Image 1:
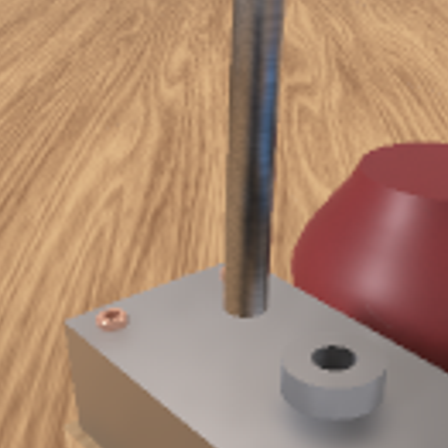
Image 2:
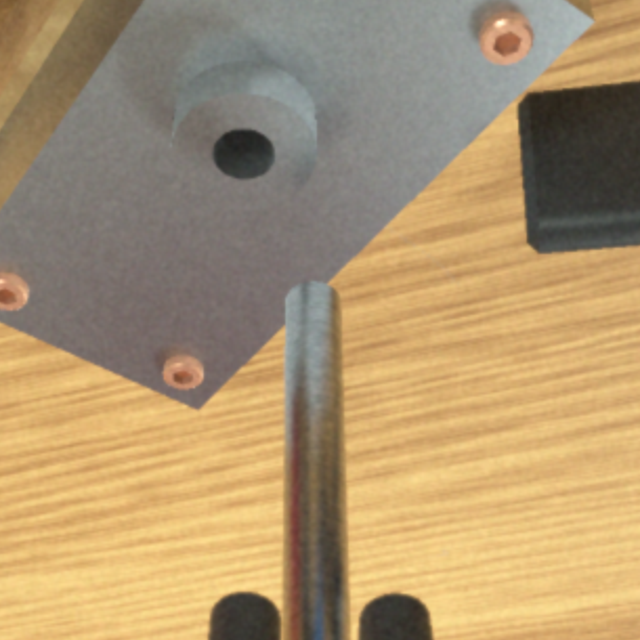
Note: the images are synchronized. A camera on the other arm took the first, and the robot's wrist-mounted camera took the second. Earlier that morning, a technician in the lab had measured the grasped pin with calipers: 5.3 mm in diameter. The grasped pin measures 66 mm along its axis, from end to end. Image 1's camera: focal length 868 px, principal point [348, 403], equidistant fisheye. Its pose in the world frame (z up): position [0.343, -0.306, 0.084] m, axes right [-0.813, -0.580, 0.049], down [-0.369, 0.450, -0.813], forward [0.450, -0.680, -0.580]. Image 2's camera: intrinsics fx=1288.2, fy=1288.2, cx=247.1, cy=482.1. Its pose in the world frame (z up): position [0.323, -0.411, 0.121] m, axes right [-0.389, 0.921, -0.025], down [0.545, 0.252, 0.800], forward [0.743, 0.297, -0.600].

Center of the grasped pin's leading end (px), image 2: [313, 302]
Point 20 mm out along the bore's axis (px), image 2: [237, 307]
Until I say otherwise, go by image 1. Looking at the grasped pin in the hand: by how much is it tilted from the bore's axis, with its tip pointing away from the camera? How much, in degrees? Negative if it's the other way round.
+1
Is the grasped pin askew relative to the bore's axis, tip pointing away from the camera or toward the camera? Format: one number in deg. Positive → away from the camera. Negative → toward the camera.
+1
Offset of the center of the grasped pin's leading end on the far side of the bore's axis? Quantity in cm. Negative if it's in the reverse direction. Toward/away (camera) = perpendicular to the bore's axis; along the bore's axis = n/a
-0.41
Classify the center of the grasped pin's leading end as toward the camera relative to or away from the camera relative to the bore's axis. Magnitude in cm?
0.41 cm toward
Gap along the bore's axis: 0.97 cm
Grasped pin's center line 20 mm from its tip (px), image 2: [314, 463]
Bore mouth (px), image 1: [334, 358]
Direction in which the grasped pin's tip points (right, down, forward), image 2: [0.03, -0.77, 0.63]
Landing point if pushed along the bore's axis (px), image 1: [246, 374]
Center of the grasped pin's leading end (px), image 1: [245, 306]
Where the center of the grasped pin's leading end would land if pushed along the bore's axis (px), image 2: [312, 232]
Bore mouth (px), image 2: [243, 154]
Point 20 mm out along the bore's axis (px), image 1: [341, 214]
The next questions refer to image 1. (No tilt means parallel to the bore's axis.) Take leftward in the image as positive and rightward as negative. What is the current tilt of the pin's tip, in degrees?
2°
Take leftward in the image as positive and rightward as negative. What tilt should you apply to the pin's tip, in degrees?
-2°
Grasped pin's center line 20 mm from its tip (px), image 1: [251, 145]
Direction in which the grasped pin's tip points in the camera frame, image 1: [-0.09, 0.81, 0.58]
